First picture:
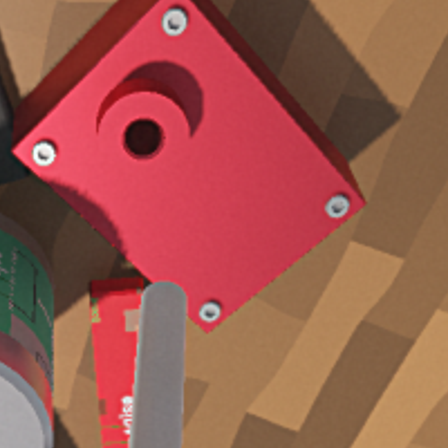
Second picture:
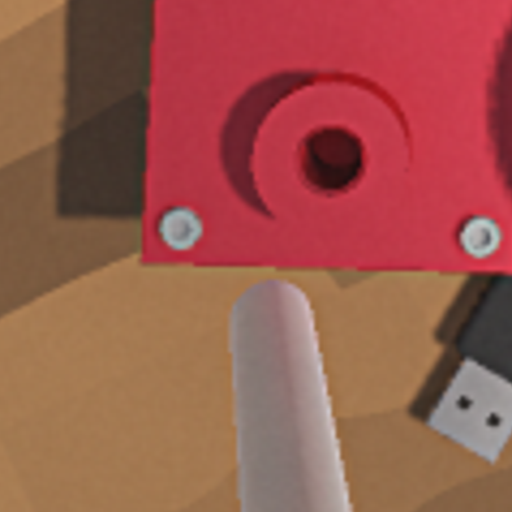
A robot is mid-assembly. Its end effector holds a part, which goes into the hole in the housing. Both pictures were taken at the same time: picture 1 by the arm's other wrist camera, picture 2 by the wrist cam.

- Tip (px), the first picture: (164, 300)
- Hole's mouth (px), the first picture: (143, 139)
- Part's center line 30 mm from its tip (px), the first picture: (157, 413)
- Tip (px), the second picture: (270, 320)
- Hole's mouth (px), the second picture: (330, 160)
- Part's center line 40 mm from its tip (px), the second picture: (288, 461)
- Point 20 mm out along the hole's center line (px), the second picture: (318, 193)
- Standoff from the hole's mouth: 73.5 mm
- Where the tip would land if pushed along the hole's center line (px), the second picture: (327, 167)
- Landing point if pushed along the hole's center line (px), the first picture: (141, 135)
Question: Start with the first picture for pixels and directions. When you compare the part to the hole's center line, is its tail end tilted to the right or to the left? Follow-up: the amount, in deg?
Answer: Left, 7°
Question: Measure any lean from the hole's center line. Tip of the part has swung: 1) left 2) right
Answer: 2
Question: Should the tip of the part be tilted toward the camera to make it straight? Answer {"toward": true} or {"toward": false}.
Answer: {"toward": false}
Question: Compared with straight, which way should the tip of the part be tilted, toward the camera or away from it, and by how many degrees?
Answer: Away from the camera, 5°
